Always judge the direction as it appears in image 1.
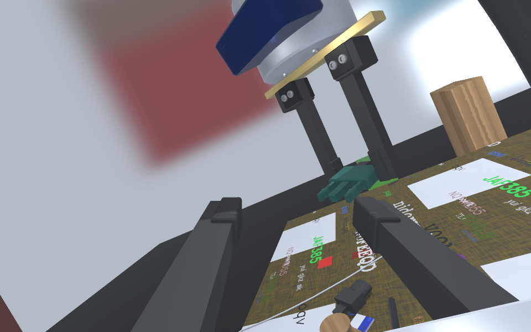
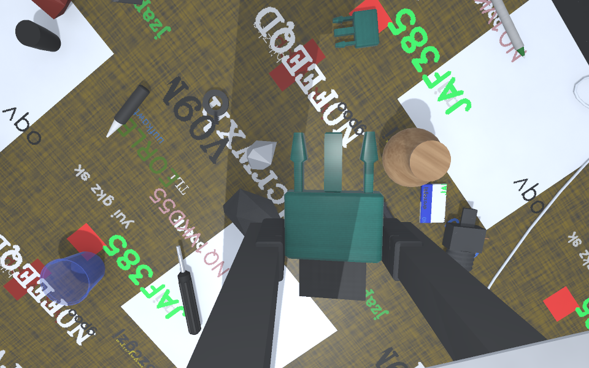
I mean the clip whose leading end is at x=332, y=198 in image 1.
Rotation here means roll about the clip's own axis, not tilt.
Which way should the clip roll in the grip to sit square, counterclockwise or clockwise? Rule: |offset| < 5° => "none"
counterclockwise
